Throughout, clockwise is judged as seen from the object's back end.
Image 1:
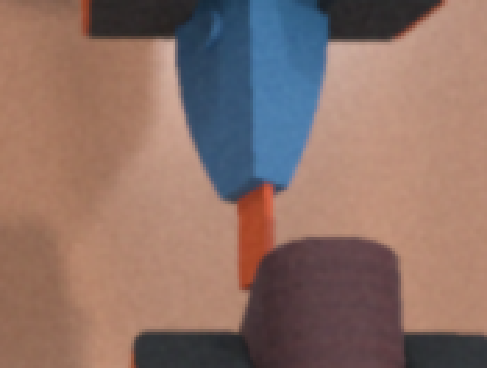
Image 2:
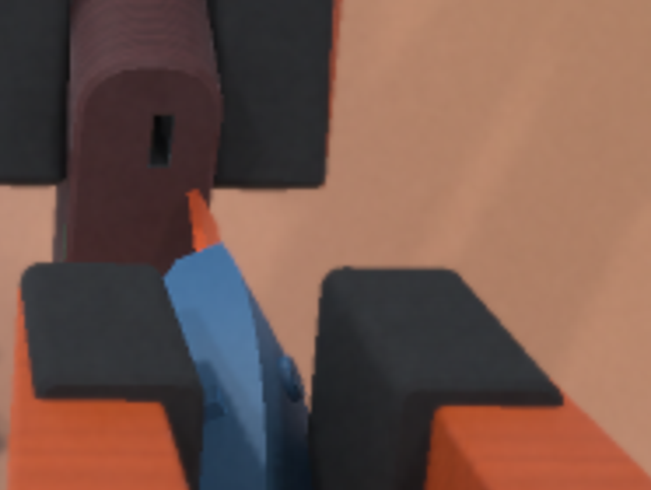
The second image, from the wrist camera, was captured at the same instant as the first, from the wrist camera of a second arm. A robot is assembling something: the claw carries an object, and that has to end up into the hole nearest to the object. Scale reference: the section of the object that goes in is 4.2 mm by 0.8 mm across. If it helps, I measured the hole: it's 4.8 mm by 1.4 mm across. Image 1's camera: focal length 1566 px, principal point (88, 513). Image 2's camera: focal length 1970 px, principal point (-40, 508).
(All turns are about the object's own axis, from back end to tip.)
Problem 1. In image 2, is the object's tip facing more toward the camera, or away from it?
away

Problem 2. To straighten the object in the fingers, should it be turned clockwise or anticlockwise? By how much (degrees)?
clockwise, 29 degrees
